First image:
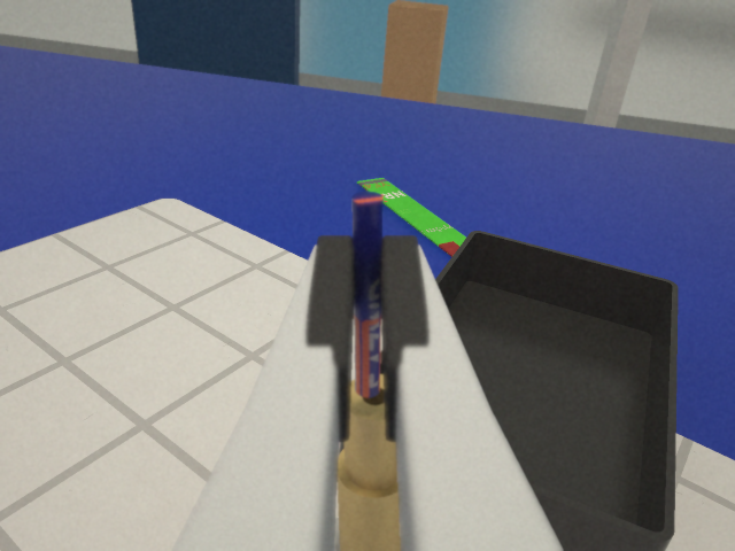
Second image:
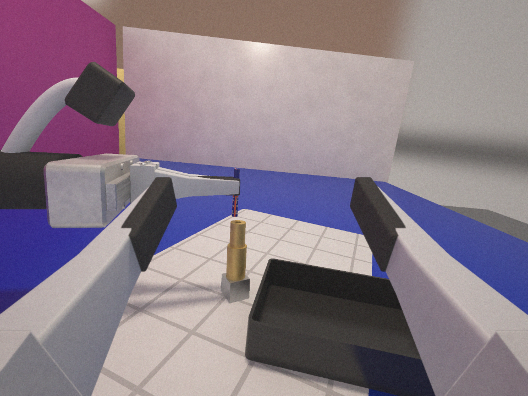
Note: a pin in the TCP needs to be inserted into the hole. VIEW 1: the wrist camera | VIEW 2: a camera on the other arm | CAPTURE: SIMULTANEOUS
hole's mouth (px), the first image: [375, 396]
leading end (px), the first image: [367, 388]
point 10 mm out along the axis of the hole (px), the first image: [375, 361]
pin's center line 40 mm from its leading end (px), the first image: [367, 217]
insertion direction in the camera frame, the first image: [0.00, 0.84, 0.53]
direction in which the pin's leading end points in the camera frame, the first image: [0.00, 0.85, 0.53]
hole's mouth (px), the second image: [238, 222]
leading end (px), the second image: [234, 216]
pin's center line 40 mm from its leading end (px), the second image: [236, 173]
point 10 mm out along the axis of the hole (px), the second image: [238, 211]
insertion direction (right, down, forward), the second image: [-0.06, 0.98, 0.18]
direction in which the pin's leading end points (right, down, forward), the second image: [-0.07, 0.98, 0.18]
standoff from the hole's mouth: 5.3 mm
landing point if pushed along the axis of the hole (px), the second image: [234, 221]
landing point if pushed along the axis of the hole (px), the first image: [367, 406]
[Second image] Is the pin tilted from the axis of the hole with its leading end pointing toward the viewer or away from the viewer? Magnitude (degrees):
0 degrees
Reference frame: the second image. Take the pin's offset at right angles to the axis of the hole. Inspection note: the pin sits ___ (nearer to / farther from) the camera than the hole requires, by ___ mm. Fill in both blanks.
Farther from, 1.1 mm
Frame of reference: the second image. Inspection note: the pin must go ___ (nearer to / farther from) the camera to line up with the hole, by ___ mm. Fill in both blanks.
Nearer to, 1.1 mm
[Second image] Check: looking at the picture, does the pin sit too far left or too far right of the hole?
Too far left
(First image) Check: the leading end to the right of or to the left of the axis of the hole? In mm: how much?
left, 1.7 mm
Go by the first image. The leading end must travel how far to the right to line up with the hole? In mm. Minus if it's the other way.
1.7
